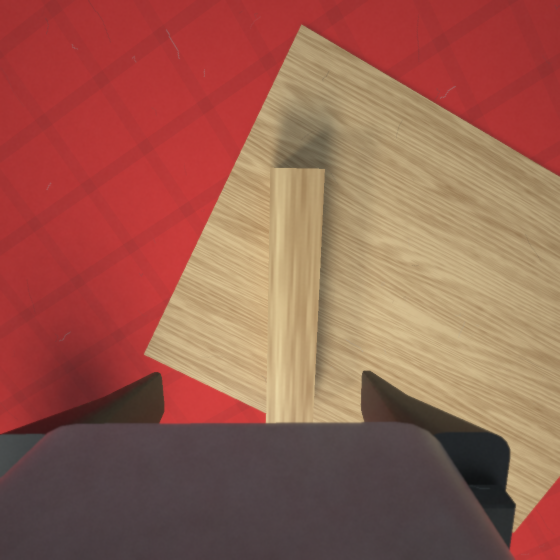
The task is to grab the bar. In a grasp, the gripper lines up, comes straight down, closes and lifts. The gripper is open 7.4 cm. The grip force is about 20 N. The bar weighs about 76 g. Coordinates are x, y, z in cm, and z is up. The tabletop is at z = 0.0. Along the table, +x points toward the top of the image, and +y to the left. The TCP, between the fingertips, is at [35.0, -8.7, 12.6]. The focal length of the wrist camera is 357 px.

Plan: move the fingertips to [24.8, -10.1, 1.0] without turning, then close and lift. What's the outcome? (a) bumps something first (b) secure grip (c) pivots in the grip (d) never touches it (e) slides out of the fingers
d

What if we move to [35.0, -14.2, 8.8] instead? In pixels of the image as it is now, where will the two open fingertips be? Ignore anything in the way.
[305, 351] and [461, 350]

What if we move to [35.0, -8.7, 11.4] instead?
[173, 378] and [355, 376]
